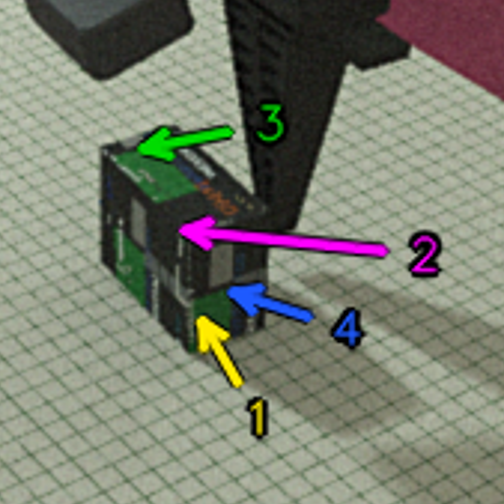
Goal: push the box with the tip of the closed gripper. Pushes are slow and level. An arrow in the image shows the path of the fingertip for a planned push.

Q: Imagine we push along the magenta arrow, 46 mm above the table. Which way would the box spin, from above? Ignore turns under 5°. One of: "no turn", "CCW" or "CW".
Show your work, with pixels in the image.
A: The push goes from (382, 250) to (185, 230).
In the image, it goes mostly left.
The center of mass is at (181, 237). Projected to the push's height, it's at (182, 194).
The push's line passes below the center of mass.
Pushing left, below the center of mass, turns it clockwise.
Answer: CW
